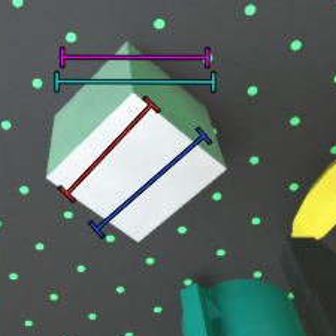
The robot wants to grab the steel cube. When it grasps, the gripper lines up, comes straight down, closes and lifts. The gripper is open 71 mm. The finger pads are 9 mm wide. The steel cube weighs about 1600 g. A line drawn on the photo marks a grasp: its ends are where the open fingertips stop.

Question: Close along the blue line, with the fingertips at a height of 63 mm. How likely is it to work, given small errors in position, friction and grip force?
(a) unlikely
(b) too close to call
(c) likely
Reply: a
